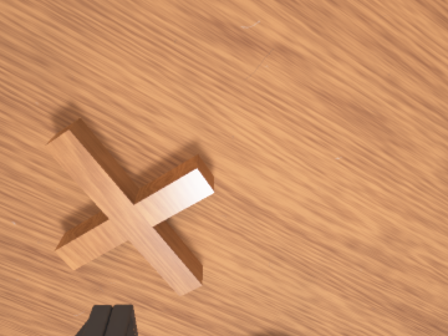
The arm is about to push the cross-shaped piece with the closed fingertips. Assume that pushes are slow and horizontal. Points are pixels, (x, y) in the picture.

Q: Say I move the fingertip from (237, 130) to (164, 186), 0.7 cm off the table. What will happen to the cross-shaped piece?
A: It slides along with almost no turn.
